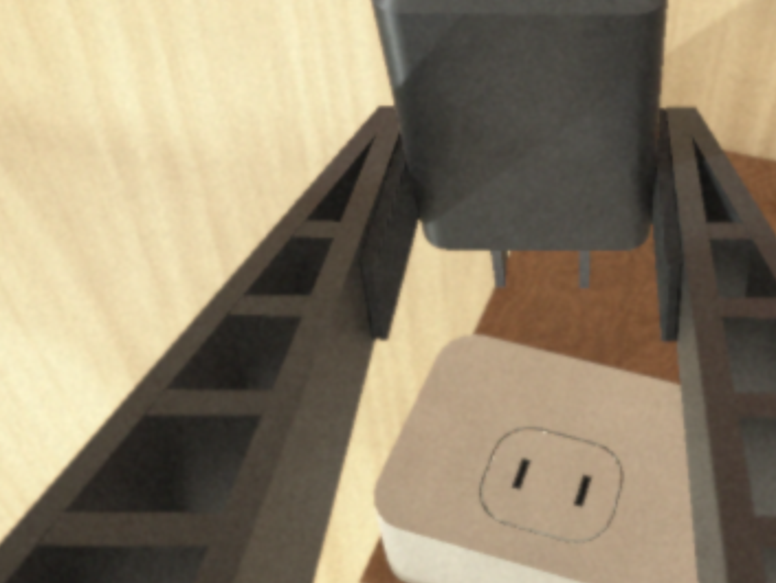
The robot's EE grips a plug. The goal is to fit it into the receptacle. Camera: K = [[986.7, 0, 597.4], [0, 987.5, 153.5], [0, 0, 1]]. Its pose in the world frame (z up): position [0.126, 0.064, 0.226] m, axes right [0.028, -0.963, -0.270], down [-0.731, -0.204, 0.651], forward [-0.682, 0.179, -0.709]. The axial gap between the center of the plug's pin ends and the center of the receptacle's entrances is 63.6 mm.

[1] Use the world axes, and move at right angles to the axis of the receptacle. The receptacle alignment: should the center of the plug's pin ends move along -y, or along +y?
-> -y
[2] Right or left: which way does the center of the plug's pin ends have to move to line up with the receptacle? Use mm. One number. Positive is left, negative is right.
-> -1.1
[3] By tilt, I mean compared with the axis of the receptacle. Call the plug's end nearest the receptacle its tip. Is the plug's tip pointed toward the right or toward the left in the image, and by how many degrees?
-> Toward the right, 2°
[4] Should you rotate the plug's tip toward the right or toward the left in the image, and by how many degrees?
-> Toward the left, 2°
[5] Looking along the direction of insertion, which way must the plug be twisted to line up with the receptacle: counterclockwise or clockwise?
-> clockwise
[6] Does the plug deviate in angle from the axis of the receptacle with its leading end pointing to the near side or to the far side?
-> far side
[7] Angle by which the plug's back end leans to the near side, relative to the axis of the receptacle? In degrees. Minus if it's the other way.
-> 7
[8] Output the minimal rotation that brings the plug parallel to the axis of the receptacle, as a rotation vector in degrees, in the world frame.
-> [0, 7, 0]
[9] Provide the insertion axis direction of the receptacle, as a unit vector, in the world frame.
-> [-1.00, 0.00, 0.00]
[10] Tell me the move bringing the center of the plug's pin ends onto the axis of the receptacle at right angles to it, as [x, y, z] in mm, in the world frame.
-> [0.0, -1.1, -0.1]
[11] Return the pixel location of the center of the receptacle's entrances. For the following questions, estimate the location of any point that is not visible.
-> [551, 482]
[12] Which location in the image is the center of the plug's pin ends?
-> [543, 271]
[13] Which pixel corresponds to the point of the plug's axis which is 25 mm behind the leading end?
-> [536, 167]
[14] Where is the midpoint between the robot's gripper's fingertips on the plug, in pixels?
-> [538, 142]
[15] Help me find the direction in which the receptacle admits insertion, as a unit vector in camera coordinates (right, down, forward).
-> [-0.03, 0.73, 0.68]
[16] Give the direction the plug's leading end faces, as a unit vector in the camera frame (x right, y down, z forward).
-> [0.00, 0.65, 0.76]
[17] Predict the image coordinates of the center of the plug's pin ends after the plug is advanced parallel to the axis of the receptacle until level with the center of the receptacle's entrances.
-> [546, 481]
